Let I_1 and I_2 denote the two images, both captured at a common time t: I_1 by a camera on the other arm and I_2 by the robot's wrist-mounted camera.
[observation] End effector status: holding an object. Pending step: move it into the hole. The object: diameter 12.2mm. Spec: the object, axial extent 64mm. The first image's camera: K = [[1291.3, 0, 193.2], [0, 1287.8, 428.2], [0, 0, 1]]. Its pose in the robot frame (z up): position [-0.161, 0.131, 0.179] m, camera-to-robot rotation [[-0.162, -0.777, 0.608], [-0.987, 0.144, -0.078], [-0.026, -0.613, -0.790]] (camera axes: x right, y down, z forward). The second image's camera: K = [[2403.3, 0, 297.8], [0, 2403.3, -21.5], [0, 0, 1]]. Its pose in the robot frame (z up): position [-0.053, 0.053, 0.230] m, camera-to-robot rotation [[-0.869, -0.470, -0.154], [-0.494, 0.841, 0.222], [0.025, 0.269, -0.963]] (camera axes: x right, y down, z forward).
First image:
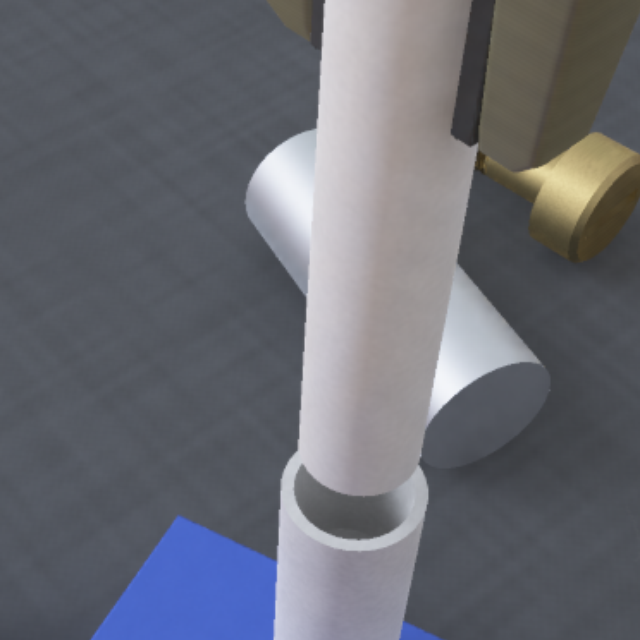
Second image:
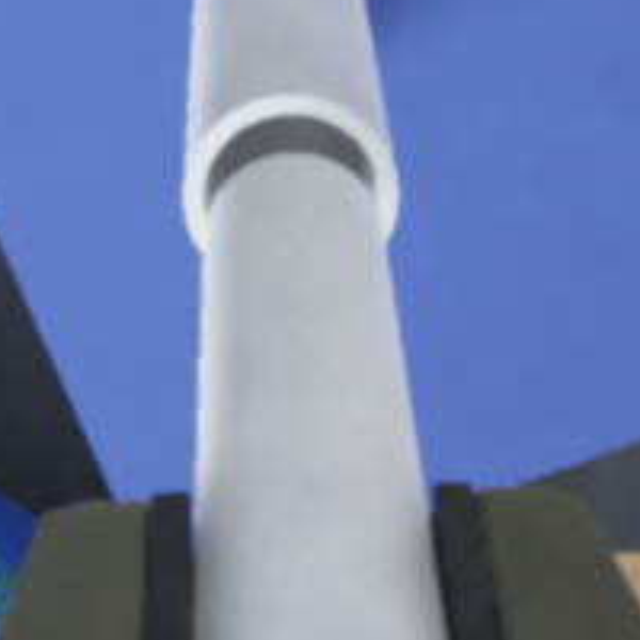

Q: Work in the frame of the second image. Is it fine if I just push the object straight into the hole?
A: Yes. It's lined up and straight, so guide it straight in.
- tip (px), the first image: (359, 446)
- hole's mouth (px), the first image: (354, 489)
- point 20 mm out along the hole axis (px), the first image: (369, 365)
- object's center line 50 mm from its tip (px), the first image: (411, 15)
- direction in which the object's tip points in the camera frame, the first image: [0.03, 0.61, 0.79]
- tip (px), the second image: (293, 236)
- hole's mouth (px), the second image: (291, 197)
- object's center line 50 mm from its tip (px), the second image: (317, 622)
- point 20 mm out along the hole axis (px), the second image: (298, 309)
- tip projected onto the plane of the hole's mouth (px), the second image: (291, 197)
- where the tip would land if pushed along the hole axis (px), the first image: (354, 489)
